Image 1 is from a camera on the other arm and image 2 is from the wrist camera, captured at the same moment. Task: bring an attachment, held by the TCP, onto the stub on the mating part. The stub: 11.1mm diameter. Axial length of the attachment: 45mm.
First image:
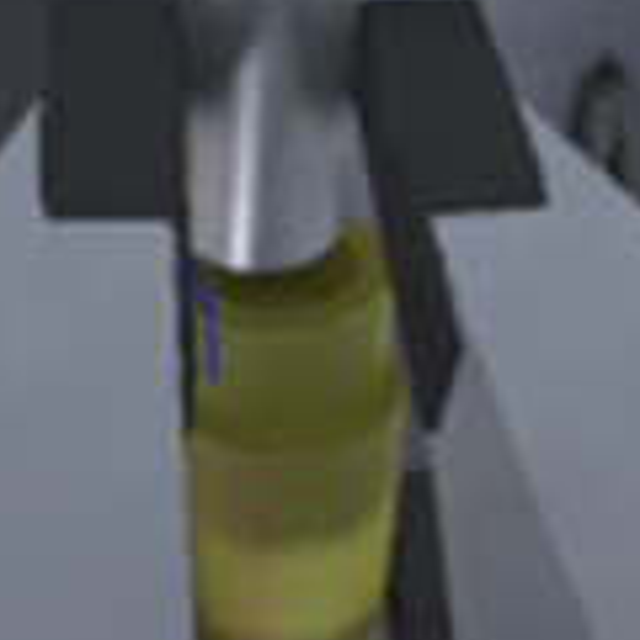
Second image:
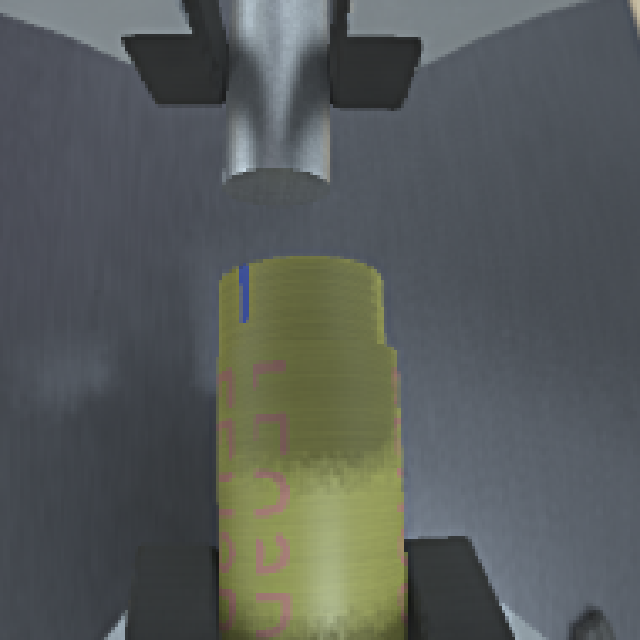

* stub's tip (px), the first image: [257, 219]
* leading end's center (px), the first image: [279, 264]
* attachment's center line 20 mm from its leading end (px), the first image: [277, 442]
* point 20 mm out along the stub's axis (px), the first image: [243, 412]
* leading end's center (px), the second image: [300, 281]
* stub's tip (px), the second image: [276, 188]
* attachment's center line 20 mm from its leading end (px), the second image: [305, 472]
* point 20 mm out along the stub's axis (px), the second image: [272, 383]
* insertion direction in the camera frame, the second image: [0.03, -0.97, 0.22]
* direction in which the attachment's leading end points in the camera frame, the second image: [-0.01, -0.96, 0.27]
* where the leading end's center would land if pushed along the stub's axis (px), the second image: [301, 205]
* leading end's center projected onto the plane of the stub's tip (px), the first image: [286, 177]
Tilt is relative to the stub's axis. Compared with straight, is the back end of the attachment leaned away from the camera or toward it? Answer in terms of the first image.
Toward the camera
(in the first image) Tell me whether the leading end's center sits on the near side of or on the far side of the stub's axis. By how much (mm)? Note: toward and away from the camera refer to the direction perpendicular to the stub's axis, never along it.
5 mm to the far side
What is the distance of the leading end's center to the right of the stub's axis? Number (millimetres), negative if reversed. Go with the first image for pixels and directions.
2
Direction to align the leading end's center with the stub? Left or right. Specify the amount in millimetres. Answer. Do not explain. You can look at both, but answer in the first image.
2 mm left
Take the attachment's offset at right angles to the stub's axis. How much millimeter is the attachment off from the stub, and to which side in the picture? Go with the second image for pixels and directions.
3 mm to the right
